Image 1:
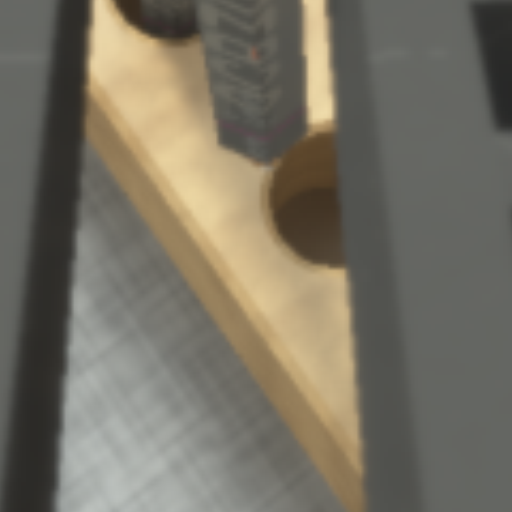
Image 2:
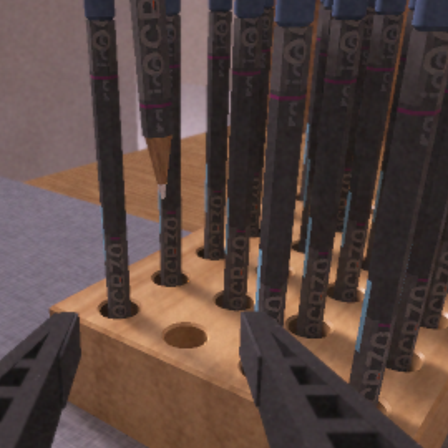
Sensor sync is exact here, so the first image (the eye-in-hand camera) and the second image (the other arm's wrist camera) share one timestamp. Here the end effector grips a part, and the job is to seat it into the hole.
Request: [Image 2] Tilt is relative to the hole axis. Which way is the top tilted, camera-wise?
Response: Away from the camera.
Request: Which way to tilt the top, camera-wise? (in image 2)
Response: Toward the camera.
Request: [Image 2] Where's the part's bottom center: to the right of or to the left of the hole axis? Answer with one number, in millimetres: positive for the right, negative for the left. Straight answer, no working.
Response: -6.6
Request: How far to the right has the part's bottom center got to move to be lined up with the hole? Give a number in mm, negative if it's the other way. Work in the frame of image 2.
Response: 6.6
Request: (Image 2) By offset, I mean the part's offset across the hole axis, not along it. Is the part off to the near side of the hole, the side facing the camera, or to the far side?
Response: near
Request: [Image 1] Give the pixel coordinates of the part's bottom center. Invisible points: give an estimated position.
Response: (266, 166)
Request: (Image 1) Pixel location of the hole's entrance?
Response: (335, 197)
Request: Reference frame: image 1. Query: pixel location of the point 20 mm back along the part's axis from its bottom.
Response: (259, 105)
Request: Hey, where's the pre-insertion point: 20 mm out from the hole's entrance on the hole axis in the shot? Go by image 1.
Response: (344, 161)
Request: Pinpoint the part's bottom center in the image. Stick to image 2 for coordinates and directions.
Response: (163, 198)
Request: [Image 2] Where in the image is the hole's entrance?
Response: (185, 334)
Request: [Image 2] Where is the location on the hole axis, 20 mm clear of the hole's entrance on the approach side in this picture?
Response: (185, 282)
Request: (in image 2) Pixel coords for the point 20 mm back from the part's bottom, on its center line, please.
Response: (157, 125)
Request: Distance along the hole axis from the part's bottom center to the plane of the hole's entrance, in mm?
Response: 51.5 mm
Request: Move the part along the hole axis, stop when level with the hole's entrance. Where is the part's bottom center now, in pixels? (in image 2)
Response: (166, 349)
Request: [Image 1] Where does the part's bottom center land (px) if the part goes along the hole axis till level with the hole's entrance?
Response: (257, 259)
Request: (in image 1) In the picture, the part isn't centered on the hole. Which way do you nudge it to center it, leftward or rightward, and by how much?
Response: Rightward, 8.6 mm
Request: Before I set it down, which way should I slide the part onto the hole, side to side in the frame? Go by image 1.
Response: Right
